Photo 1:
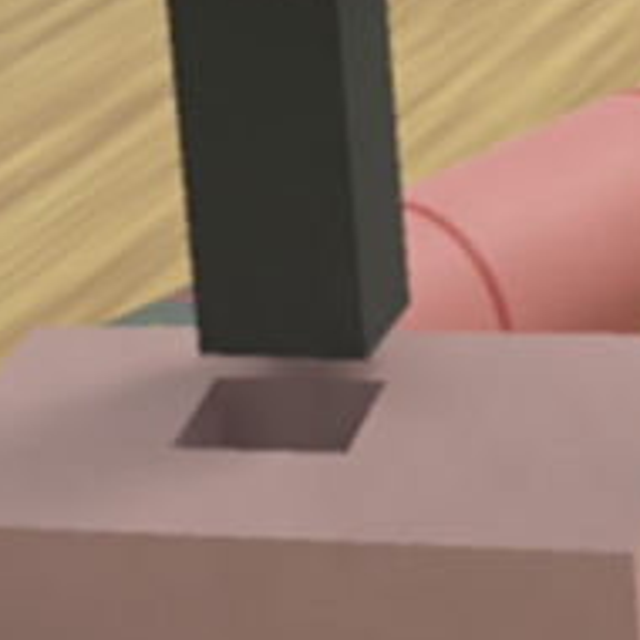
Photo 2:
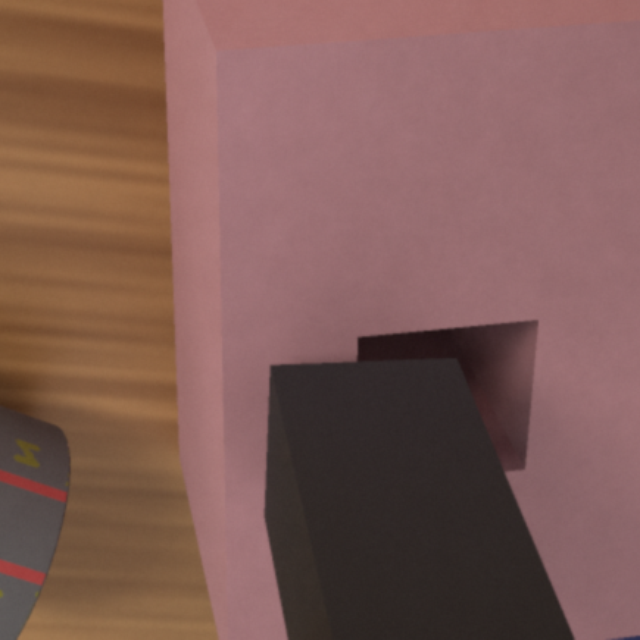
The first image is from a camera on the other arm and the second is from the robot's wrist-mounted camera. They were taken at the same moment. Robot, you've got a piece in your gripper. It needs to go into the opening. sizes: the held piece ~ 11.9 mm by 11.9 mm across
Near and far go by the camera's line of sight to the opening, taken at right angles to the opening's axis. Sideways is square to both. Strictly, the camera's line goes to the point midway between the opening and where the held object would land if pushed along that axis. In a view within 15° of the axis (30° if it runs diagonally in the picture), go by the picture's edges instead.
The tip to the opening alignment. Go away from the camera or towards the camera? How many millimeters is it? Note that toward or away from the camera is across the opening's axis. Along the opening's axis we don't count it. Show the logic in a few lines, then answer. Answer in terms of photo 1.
Photo 1: tip at (305, 329), opening at (279, 414)
Photo 2: tip at (358, 439), opening at (444, 405)
Let g be the gap along the axis, d the offset away from photo 1's camera, and s the offset to the right in photo 1
s ≈ 2.4 mm
In photo 1 it looks 5.7 mm out along the axis: 0.92 g + 0.4 d = 5.7
In photo 2 it looks -5.9 mm across the axis (right is positive): -0.99 d + 0.13 s = -5.9
Solving: g = 3.5 mm, d = 6.3 mm
Answer: Towards, 6.3 mm

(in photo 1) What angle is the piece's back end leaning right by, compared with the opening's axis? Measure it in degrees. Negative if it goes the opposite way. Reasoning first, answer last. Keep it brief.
Tip at (305, 329)
20 mm back along its center line: (282, 53)
If it were straight, that would be at (278, 57)
The difference has a component of 4.8 px right
At about 14.82 px/mm, that's 4.8 / 14.82 = 0.3 mm
Its back end leans asin(0.3 / 20) = 1° that way, so its tip points left
Answer: 1

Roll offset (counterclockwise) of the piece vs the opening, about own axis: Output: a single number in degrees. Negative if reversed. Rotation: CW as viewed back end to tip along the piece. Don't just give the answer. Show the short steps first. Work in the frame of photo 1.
Across its tip, its midline runs from (224, 326) to (389, 331)
Matched to the opening, that would run from (223, 327) to (390, 330)
So it's rolled about 2° clockwise
Answer: -2

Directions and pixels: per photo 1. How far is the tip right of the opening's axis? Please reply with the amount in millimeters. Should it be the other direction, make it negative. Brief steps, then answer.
Tip at (305, 329), opening at (279, 414)
Gap along the axis ≈ 3.5 mm
Pushed straight in, it lands at (310, 375)
Its miss has a component of 34.7 px right
Scale that way ≈ 14.57 px/mm
Offset = 34.7 / 14.57 = 2.4 mm
Answer: 2.4

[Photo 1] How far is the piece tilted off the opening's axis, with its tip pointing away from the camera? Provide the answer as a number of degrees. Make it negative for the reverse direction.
-3
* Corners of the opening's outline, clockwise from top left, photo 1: (217, 376), (387, 380), (346, 453), (169, 448)
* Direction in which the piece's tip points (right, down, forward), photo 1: [0.12, 0.96, 0.25]
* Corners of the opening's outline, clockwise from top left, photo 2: (357, 336), (538, 319), (525, 469), (353, 488)
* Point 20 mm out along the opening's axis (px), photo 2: (540, 602)
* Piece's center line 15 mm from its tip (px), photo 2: (403, 592)
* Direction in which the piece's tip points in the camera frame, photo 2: [-0.09, -0.47, 0.88]
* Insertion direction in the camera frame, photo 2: [-0.15, -0.47, 0.87]
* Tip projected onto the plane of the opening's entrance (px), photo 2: (346, 409)

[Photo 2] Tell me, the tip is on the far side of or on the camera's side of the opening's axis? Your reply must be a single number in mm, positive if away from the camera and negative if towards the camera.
-2.9

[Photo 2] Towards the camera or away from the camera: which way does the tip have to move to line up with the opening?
Away

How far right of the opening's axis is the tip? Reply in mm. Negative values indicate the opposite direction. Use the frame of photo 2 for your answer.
-6.1
